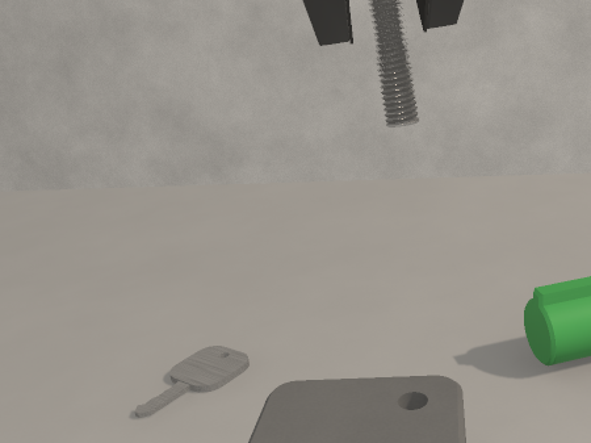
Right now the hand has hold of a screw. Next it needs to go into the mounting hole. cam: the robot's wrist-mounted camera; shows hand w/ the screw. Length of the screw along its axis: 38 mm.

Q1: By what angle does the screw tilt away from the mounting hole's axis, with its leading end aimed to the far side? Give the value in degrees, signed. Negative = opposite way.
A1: -3
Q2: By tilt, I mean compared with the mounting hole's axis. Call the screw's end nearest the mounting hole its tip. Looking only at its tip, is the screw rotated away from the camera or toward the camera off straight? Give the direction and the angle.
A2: Toward the camera, 3°
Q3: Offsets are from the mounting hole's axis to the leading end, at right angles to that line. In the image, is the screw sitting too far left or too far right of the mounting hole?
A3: Right
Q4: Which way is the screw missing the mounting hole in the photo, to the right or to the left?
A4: It's missing it to the right.
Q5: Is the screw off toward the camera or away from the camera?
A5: toward the camera
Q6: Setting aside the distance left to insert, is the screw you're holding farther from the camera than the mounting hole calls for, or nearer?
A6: Nearer
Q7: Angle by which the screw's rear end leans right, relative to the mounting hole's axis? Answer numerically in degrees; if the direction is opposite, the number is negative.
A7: -3
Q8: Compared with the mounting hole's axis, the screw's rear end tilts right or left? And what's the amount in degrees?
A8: Left, 3°
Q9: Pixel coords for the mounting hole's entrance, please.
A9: (412, 400)
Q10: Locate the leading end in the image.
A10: (402, 124)
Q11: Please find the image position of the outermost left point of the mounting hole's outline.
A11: (397, 402)
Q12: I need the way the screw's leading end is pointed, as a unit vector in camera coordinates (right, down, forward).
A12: [0.15, 0.96, 0.25]
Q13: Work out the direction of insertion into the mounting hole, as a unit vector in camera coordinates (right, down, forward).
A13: [0.09, 0.95, 0.31]
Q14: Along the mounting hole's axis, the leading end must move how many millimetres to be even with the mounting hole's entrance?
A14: 76 mm
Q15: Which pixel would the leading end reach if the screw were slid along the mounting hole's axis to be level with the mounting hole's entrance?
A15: (427, 407)
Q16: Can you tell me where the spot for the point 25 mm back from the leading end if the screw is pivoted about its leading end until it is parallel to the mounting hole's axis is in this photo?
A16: (392, 10)
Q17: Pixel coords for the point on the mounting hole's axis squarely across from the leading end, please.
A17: (386, 122)
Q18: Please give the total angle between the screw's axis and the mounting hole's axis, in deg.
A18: 5°
